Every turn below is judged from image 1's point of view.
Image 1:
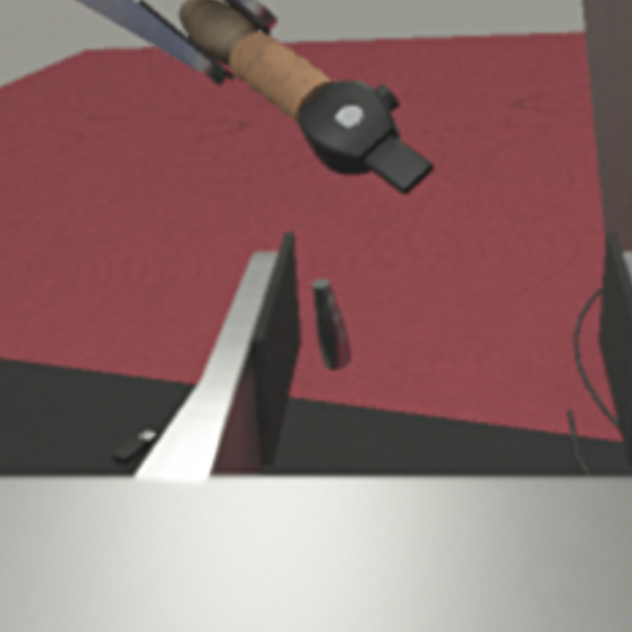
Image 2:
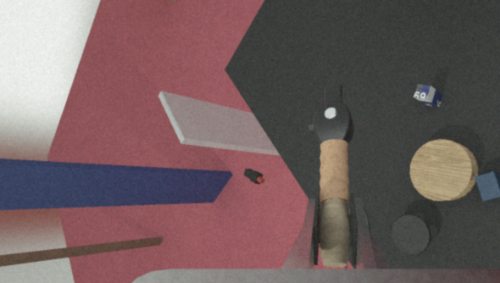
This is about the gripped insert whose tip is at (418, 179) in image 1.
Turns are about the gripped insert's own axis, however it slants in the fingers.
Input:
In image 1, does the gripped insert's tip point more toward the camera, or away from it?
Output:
Toward
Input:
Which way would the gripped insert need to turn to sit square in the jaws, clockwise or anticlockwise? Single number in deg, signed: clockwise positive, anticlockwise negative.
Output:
-13.8
